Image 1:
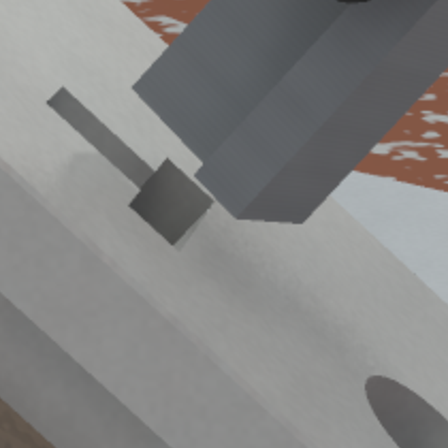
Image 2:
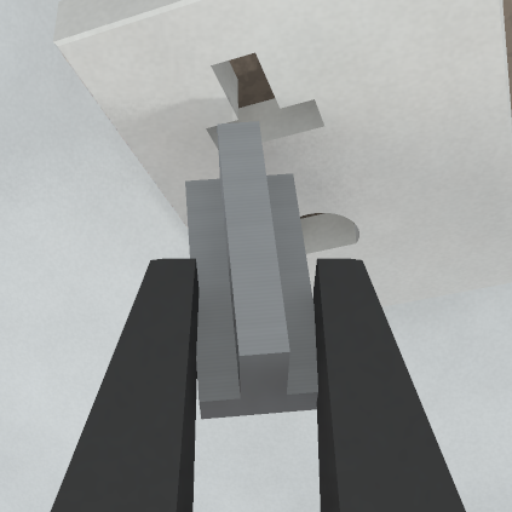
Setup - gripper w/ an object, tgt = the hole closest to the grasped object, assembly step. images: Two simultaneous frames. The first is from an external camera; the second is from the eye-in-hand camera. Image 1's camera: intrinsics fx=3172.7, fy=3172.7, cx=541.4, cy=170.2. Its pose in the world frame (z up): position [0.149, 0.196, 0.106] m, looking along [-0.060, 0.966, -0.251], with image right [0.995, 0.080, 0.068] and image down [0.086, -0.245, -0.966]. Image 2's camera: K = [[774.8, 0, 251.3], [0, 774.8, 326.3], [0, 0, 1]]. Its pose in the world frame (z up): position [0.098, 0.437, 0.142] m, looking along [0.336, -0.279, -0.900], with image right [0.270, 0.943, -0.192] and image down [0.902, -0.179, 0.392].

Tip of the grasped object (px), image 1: [206, 155]
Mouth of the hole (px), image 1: [126, 160]
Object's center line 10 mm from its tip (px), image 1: [299, 53]
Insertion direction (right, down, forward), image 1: [-0.68, 0.69, 0.23]
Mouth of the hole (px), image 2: [253, 102]
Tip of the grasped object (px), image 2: [239, 163]
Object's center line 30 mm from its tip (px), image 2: [263, 382]
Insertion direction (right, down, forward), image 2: [-0.02, -0.88, 0.48]
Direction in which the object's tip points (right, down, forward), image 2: [-0.09, -0.85, 0.51]
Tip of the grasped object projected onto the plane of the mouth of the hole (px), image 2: [238, 130]
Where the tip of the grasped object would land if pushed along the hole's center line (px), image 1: [156, 208]

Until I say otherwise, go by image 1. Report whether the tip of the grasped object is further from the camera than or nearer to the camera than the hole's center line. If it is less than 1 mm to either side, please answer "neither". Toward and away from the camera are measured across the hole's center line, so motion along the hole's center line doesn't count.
Nearer

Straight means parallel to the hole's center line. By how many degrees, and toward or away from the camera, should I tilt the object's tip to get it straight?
4 degrees, away from the camera.

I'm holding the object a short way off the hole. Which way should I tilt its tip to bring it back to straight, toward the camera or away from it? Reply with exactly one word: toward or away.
away

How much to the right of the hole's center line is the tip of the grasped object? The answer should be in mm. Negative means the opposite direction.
+4

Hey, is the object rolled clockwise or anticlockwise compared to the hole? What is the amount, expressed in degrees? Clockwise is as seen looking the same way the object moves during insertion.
Clockwise, 19°
